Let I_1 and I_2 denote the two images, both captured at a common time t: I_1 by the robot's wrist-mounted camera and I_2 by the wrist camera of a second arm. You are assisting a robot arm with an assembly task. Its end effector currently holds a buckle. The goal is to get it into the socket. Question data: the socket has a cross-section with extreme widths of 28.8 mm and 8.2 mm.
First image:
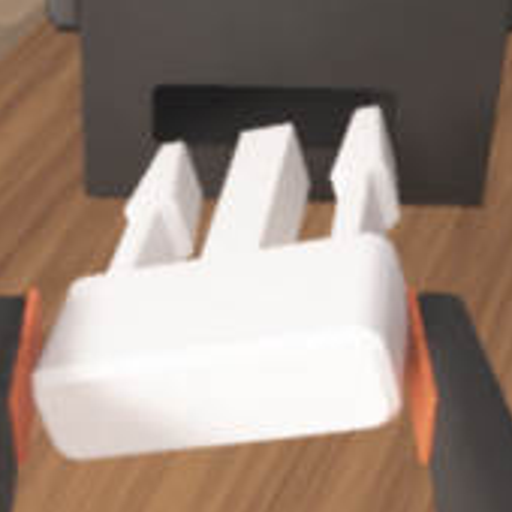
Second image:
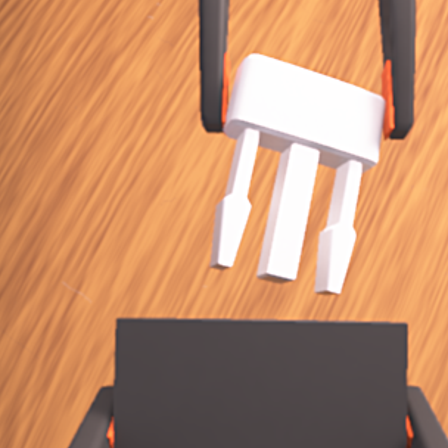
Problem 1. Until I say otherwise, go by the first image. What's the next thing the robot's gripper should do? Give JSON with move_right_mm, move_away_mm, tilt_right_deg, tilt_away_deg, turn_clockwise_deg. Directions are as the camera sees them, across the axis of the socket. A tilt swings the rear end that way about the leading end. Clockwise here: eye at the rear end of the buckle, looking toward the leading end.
{"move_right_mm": 0.0, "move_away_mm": 0.2, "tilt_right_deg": 10, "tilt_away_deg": 1, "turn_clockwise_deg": 18}
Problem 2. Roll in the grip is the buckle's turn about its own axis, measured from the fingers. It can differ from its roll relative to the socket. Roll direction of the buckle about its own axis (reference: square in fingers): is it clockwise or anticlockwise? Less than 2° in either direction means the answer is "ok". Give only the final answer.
anticlockwise
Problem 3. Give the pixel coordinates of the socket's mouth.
(273, 117)
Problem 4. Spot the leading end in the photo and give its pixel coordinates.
(276, 156)
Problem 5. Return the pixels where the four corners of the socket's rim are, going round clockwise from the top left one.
(152, 83), (397, 90), (391, 150), (151, 144)
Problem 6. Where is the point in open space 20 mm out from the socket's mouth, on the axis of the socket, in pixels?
(280, 205)
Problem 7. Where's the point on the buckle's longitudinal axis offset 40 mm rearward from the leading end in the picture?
(215, 376)
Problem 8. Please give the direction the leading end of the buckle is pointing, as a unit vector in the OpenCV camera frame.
[0.16, -0.54, 0.83]
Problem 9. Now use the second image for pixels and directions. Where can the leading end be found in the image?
(274, 280)
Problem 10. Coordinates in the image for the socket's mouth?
(273, 329)
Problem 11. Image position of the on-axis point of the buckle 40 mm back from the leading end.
(310, 98)
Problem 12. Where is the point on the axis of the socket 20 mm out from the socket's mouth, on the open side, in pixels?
(275, 230)
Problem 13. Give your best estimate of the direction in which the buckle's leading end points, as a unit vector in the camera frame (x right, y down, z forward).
[-0.19, 0.98, -0.05]
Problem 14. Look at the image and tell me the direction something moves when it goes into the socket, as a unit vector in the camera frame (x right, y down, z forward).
[-0.02, 1.00, -0.05]
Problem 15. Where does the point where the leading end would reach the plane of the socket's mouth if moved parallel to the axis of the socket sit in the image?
(273, 329)
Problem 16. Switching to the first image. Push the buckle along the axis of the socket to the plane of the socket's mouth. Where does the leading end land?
(273, 115)
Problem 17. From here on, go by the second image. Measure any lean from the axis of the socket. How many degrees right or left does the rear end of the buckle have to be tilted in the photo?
10° left.
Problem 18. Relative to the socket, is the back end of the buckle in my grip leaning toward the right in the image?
Yes
